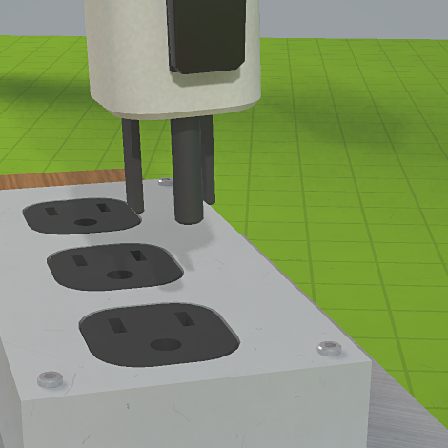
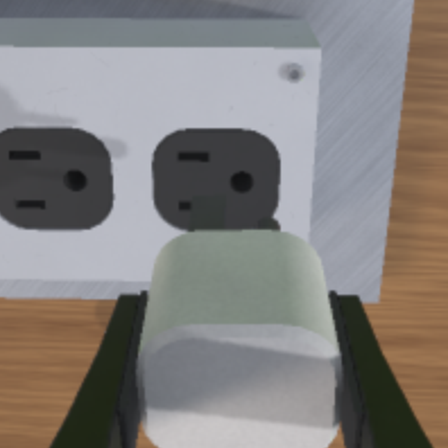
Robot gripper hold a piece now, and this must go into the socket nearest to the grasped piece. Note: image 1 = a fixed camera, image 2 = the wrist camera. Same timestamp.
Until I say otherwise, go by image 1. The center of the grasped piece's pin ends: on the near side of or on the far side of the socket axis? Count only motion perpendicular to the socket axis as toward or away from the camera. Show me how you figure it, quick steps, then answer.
Image 1: tip at (179, 212), socket at (157, 332)
Image 2: tip at (236, 225), socket at (215, 182)
Let g be the gap along the axis, d the offset away from image 1's camera, and s the offset to the right in image 1
s ≈ 3.9 mm
In image 1 it looks 20.3 mm out along the axis: 0.93 g + 0.38 d = 20.3
In image 2 it looks 4.1 mm across the axis (right is positive): -0.97 d + 0.24 s = 4.1
Solving: g = 23.2 mm, d = -3.3 mm
Answer: Near side
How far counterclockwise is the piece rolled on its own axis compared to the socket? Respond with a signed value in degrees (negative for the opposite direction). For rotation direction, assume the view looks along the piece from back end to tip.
2
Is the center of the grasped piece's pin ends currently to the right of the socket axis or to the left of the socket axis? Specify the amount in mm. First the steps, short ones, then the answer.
Tip at (179, 212), socket at (157, 332)
Gap along the axis ≈ 23.2 mm
Pushed straight in, it lands at (179, 339)
Its miss has a component of 21.9 px right
Scale that way ≈ 5.61 px/mm
Offset = 21.9 / 5.61 = 3.9 mm
Answer: Right, 3.9 mm
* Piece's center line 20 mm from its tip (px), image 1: (173, 94)
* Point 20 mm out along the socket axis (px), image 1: (156, 225)
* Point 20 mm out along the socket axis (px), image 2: (215, 229)
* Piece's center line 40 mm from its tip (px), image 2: (239, 394)
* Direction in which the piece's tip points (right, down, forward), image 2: [0.04, -0.39, 0.92]
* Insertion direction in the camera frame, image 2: [0.03, -0.36, 0.93]
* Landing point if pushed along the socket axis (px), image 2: (234, 170)
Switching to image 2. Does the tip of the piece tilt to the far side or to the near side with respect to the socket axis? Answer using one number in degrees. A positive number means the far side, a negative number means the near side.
-2
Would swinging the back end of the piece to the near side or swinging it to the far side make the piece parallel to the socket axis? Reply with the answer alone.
Near side
